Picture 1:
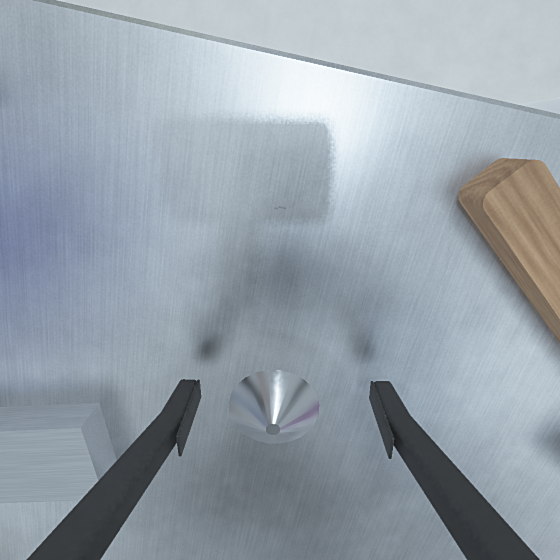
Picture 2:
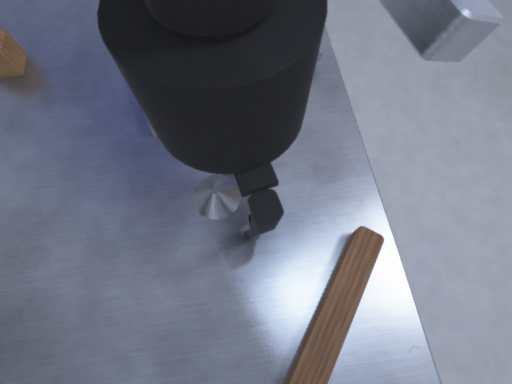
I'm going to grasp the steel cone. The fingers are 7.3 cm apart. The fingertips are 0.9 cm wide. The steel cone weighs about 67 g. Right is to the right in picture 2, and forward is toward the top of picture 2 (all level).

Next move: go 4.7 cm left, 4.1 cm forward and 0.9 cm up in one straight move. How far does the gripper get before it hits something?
All the way
